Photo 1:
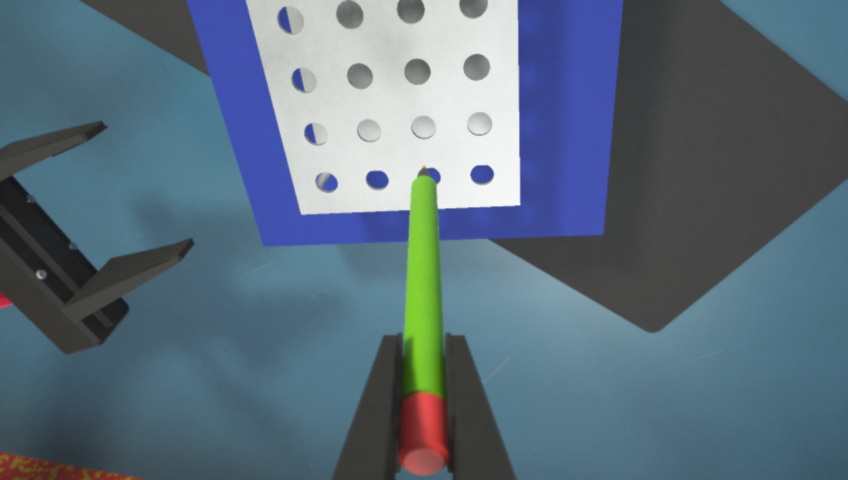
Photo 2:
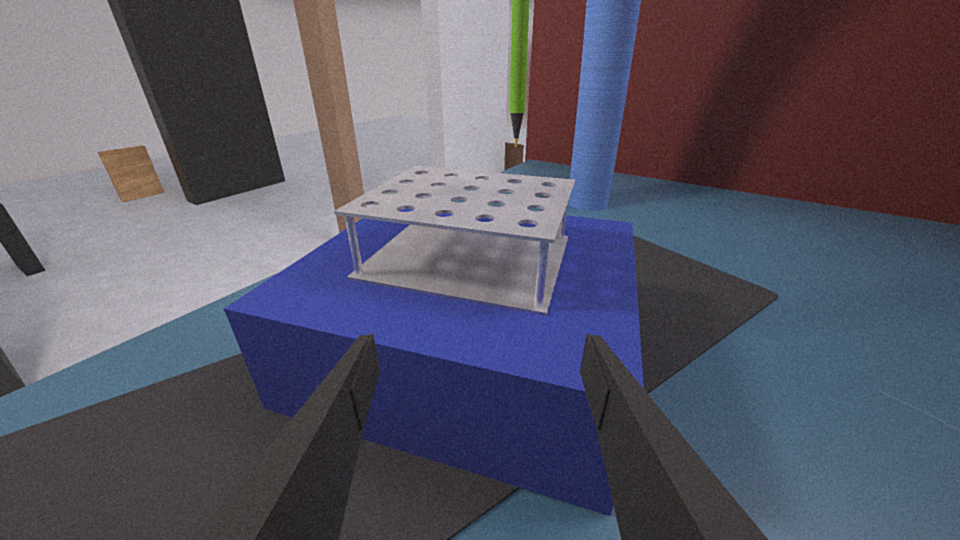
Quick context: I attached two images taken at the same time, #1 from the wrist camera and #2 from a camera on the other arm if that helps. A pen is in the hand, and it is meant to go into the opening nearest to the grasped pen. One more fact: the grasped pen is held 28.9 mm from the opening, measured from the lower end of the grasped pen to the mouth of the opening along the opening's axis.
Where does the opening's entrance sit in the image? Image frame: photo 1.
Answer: [423, 127]
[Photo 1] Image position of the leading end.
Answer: [424, 165]
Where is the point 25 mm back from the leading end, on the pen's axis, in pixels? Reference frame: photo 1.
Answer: [424, 193]
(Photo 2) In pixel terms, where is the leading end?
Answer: [516, 146]
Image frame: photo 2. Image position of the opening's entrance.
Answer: [506, 191]
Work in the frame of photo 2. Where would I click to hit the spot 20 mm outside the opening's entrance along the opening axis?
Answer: [507, 161]
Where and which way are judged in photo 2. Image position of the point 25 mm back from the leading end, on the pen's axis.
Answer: [517, 103]
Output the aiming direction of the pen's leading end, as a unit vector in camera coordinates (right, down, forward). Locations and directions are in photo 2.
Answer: [0.00, 0.91, 0.41]
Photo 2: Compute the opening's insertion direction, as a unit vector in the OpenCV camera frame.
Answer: [0.00, 0.87, 0.50]
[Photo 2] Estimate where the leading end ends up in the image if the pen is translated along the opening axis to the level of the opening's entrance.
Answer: [513, 191]
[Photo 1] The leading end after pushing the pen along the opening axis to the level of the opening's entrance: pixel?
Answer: [429, 137]
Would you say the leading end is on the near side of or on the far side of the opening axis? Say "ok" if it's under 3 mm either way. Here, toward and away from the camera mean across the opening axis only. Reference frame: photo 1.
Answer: far side
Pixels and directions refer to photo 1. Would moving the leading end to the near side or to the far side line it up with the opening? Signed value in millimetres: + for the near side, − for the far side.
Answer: +3.7
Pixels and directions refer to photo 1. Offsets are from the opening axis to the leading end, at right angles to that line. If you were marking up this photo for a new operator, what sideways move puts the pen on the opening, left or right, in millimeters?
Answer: Left, 3.6 mm
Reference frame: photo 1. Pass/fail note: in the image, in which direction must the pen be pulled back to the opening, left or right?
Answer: Left
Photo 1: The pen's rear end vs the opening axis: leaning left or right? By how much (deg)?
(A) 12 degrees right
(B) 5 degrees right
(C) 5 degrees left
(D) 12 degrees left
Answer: B
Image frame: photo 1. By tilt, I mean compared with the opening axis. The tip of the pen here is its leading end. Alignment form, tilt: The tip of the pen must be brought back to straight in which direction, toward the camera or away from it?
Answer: The tip must be brought back 4° toward the camera.
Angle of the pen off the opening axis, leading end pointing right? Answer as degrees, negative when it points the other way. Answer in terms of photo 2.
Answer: +1
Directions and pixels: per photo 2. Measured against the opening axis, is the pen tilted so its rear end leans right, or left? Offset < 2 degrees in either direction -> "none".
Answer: none
